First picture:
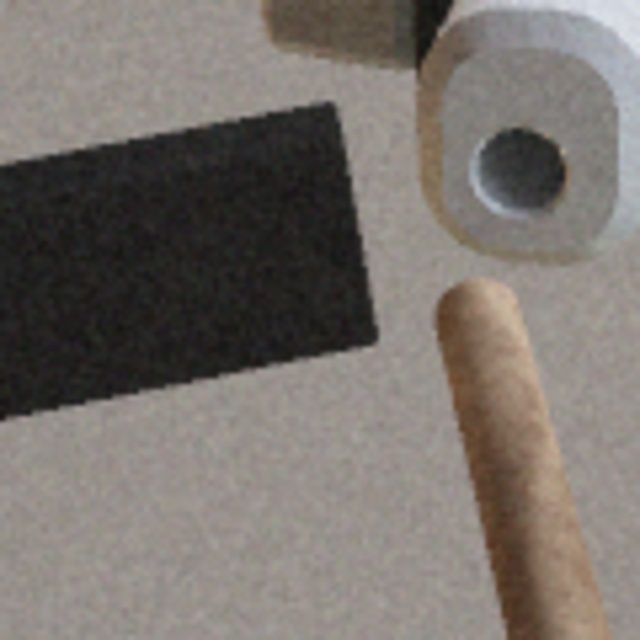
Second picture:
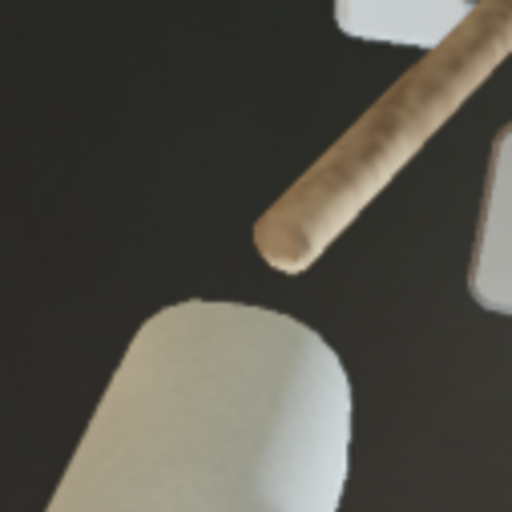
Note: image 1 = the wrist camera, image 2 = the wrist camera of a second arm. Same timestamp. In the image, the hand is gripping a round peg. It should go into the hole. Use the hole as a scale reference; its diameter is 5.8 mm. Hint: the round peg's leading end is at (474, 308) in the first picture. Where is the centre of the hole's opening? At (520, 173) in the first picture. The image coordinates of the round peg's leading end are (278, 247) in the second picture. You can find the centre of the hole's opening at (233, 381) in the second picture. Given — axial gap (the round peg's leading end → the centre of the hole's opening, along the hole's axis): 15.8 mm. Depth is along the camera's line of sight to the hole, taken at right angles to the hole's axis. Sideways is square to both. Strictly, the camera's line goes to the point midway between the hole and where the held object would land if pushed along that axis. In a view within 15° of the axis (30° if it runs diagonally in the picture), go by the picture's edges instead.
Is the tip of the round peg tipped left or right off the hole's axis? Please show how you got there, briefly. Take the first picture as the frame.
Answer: Tip at (474, 308)
20 mm back along its center line: (528, 516)
If it were straight, that would be at (407, 479)
The difference has a component of 126.9 px right
At about 19.31 px/mm, that's 126.9 / 19.31 = 6.6 mm
Its rear end leans asin(6.6 / 20) = 19° that way, so its tip points left
Answer: left
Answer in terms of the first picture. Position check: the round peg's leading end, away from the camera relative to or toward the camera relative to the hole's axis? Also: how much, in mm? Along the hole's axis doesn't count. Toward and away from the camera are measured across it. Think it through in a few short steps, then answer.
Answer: Tip at (474, 308), hole at (520, 173)
Gap along the axis ≈ 15.8 mm
Pushed straight in, it lands at (517, 199)
Its miss has a component of 24.8 px away from the camera
Scale that way ≈ 14.17 px/mm
Offset = 24.8 / 14.17 = 1.8 mm
Answer: away, 1.8 mm
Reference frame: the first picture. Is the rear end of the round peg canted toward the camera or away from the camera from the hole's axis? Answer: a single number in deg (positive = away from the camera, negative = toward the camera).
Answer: 0
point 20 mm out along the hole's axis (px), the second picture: (289, 242)
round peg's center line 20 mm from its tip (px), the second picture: (399, 123)
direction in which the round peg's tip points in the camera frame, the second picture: [-0.58, 0.43, -0.69]
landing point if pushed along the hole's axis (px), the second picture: (231, 358)
